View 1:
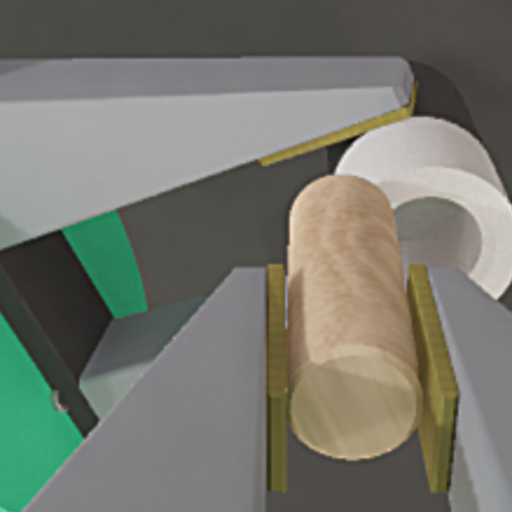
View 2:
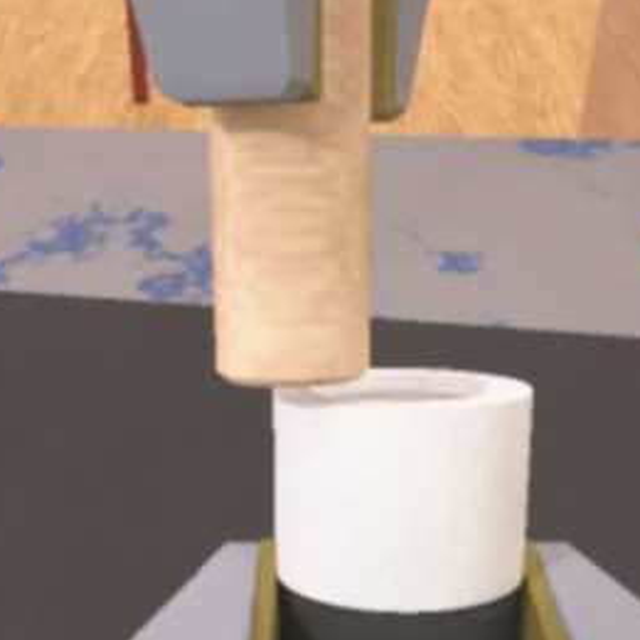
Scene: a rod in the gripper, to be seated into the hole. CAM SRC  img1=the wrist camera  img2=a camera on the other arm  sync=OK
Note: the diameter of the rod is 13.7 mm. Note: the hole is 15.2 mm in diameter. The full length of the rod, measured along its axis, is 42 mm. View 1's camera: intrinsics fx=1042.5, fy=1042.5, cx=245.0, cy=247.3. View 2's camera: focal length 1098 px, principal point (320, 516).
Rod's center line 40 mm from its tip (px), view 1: (352, 395)
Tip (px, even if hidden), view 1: (341, 219)
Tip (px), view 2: (293, 375)
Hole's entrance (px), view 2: (402, 386)
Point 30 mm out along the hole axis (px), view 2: (408, 59)
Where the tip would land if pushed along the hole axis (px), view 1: (340, 211)
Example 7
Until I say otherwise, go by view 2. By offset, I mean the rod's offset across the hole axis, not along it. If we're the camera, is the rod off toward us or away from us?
toward us
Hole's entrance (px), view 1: (428, 251)
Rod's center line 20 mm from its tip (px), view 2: (289, 142)
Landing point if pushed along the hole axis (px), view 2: (293, 401)
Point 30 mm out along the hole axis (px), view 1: (461, 376)
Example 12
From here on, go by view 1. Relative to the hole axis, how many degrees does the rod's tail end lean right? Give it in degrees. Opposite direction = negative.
-1
